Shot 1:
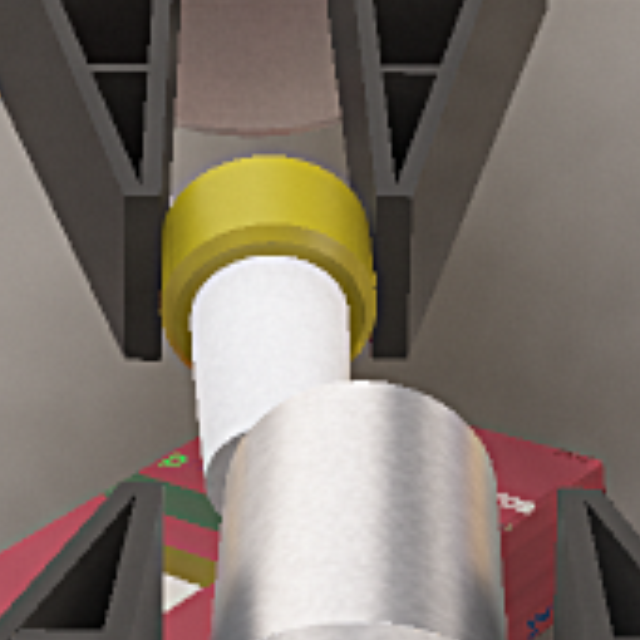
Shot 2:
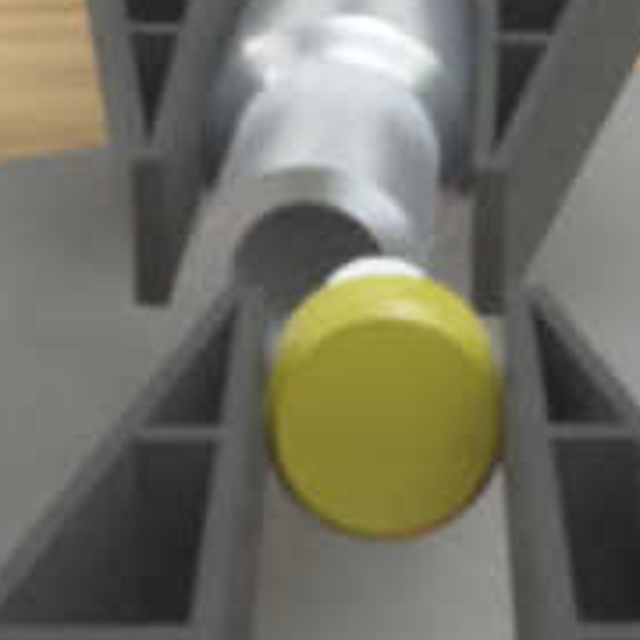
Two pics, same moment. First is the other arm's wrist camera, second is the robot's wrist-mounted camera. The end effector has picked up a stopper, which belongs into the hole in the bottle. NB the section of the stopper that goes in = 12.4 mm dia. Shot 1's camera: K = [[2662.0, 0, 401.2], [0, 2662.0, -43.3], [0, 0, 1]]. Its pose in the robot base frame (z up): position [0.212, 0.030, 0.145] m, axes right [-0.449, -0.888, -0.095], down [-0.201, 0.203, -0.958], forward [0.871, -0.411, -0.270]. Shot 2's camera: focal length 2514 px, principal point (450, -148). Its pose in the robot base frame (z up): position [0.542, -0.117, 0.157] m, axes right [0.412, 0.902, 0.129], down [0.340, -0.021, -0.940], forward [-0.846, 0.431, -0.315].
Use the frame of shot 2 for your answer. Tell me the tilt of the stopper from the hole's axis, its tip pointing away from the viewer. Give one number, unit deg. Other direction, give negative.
10
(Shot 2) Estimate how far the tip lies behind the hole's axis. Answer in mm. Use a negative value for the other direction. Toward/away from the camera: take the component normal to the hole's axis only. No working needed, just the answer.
0.8
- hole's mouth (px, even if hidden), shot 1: (360, 499)
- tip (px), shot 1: (278, 479)
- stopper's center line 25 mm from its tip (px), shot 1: (267, 269)
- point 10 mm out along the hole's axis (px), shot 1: (362, 424)
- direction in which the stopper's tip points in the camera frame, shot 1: [0.08, 0.52, -0.85]
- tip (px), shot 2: (378, 324)
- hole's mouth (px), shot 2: (309, 277)
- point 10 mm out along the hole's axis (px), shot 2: (298, 324)
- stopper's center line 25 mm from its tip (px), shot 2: (384, 406)
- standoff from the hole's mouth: 5.2 mm
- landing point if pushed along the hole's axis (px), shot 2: (382, 299)
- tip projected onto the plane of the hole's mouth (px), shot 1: (275, 519)
